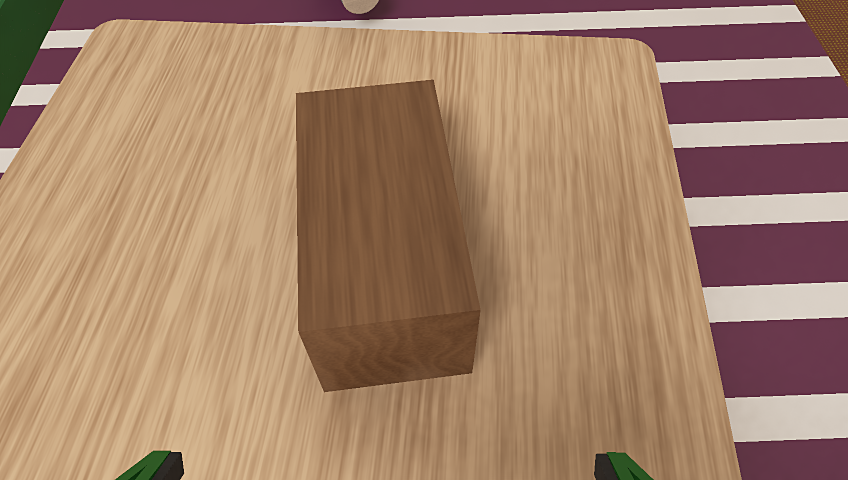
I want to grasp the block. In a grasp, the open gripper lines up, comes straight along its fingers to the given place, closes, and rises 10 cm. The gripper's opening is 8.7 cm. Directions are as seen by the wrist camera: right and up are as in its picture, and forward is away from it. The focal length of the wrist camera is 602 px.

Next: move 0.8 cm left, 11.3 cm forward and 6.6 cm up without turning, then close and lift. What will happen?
It's held firmly, and lifts cleanly.
